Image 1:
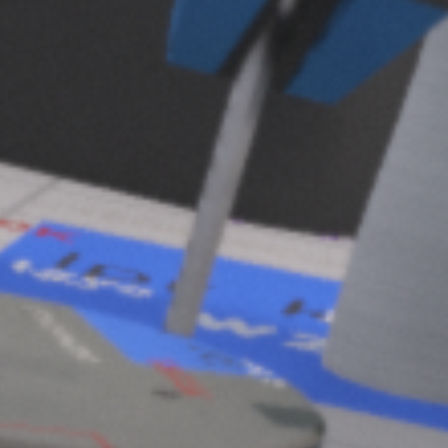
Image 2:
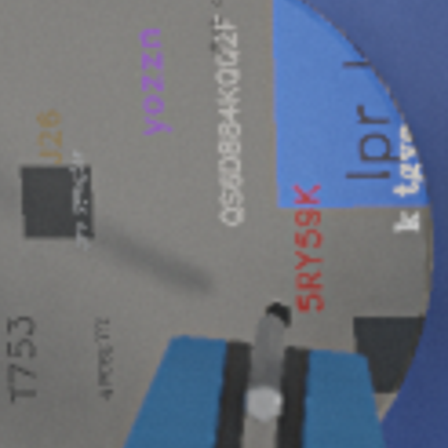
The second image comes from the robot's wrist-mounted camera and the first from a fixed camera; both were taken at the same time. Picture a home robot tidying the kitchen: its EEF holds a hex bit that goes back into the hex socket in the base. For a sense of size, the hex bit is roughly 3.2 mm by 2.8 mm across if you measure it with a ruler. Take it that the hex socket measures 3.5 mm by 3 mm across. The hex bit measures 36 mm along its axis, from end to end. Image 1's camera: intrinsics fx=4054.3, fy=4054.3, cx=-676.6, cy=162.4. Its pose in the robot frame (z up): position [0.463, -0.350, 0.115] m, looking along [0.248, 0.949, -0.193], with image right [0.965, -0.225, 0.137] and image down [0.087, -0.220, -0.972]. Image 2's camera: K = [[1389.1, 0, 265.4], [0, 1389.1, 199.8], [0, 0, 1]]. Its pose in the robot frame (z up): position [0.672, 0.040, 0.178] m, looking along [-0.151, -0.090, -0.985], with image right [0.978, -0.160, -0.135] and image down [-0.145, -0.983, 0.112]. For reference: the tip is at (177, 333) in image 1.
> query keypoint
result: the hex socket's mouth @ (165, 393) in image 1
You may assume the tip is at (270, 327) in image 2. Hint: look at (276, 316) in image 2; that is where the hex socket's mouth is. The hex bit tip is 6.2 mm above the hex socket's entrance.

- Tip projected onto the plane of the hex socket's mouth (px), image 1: (166, 393)
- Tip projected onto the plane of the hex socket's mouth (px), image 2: (277, 316)
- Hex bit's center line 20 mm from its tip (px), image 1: (233, 142)
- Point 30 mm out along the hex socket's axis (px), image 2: (235, 380)
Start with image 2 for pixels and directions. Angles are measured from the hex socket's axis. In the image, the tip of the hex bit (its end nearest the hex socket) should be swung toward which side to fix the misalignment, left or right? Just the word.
right
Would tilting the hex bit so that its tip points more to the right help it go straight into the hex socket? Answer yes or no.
yes
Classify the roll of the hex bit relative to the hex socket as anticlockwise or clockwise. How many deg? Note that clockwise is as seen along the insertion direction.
Hard to tell from this view: somewhere between 19° clockwise and 12° anticlockwise. A closer look or another angle would help.
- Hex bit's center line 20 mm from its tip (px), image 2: (266, 365)
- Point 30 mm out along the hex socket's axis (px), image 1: (219, 102)
